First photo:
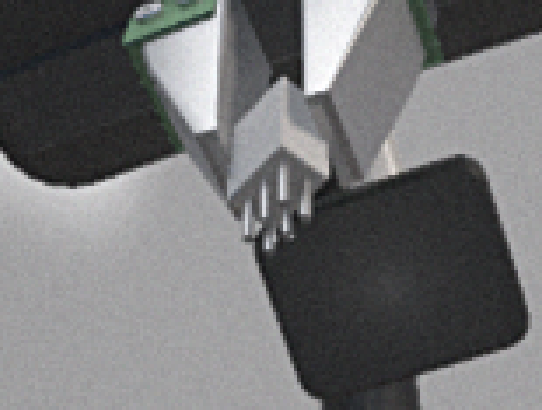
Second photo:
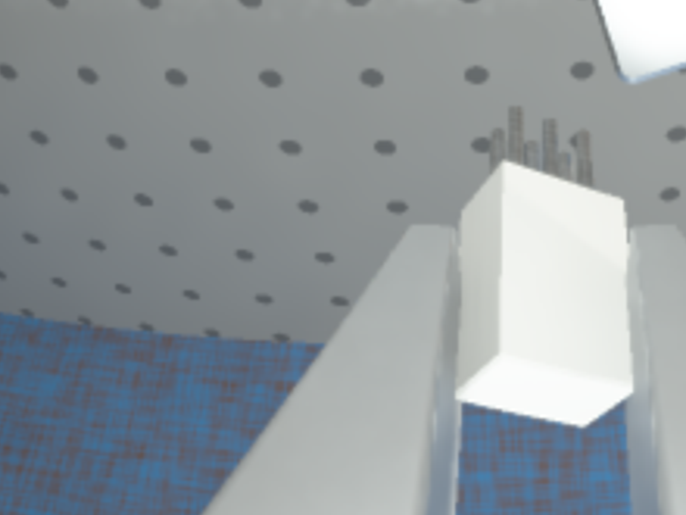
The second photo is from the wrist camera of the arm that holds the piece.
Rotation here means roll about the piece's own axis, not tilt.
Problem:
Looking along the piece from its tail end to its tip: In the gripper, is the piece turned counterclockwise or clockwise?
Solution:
clockwise
